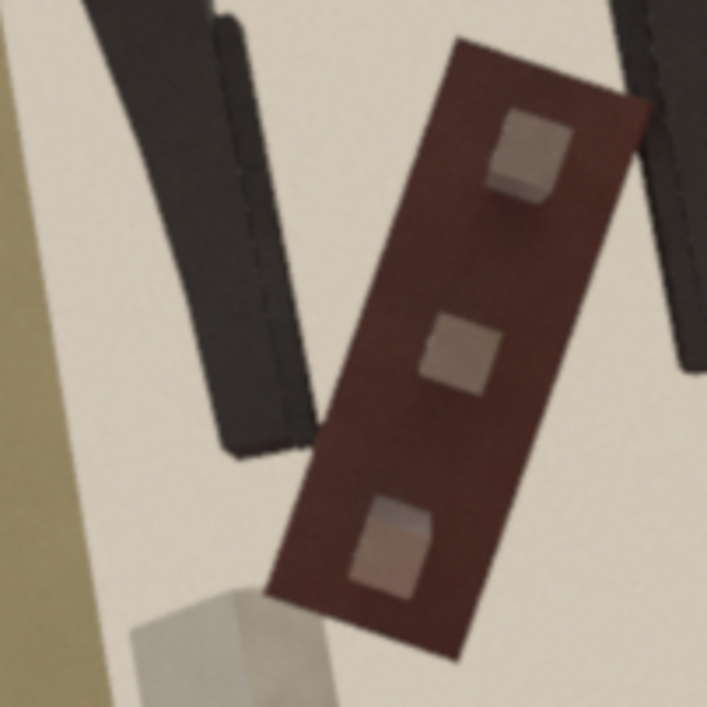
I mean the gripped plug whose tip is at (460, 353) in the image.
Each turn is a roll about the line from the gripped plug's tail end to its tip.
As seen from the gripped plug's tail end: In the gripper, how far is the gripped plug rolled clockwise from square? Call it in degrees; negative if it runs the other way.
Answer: -30
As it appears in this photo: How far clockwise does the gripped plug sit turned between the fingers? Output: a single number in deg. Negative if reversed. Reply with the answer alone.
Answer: 30
